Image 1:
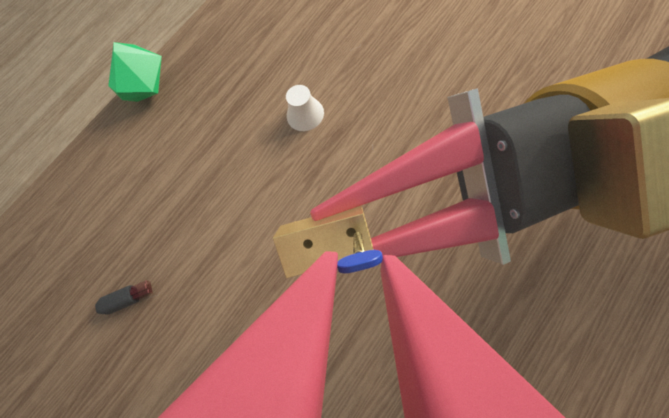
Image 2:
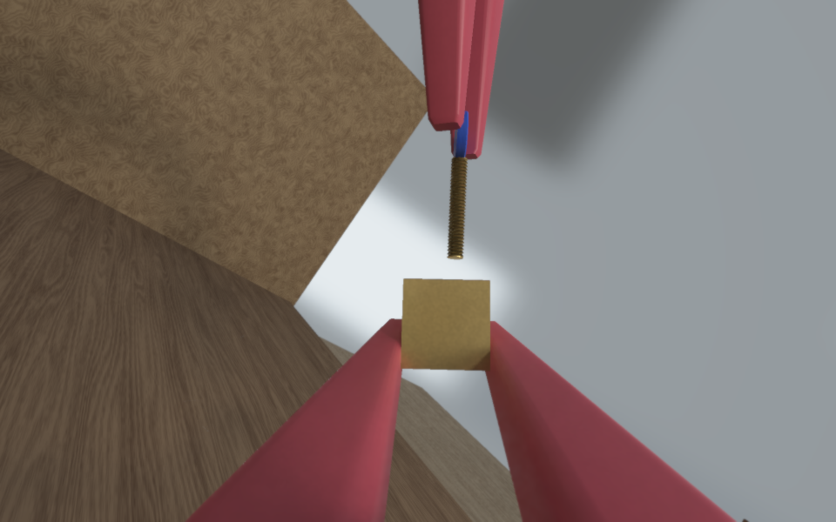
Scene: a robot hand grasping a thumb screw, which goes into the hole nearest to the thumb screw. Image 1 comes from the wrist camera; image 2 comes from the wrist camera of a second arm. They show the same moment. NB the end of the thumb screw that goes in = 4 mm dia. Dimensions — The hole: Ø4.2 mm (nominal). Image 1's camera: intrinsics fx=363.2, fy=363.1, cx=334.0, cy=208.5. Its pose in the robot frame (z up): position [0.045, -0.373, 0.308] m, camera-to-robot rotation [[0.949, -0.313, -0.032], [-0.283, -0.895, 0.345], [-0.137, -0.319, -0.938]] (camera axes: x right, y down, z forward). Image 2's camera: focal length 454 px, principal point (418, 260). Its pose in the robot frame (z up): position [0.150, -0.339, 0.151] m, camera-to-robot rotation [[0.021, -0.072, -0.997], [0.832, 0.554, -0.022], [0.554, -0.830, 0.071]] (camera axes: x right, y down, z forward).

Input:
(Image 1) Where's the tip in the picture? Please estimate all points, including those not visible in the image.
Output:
(358, 236)
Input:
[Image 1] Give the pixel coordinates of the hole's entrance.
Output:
(351, 232)
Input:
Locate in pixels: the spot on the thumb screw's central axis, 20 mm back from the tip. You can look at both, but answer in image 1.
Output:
(359, 252)
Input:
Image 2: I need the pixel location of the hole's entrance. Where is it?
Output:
(458, 282)
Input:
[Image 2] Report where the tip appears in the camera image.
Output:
(455, 258)
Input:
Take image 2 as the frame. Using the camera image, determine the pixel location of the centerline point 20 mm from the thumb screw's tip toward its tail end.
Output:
(458, 175)
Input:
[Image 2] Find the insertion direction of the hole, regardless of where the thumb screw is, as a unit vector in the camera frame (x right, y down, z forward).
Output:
[-0.02, 0.99, -0.14]
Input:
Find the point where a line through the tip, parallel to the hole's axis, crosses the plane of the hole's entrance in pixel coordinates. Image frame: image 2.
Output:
(454, 281)
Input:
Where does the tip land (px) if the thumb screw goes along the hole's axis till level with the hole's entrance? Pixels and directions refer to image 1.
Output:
(357, 232)
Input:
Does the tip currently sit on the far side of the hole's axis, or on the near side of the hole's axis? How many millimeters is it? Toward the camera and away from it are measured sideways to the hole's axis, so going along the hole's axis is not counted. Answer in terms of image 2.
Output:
Near side, 2.6 mm
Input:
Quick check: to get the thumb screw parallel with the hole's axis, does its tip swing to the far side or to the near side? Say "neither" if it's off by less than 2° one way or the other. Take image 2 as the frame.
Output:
neither
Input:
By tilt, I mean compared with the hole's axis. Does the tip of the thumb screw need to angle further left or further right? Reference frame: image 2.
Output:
Further right
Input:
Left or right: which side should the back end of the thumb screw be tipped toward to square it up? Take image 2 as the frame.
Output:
Left
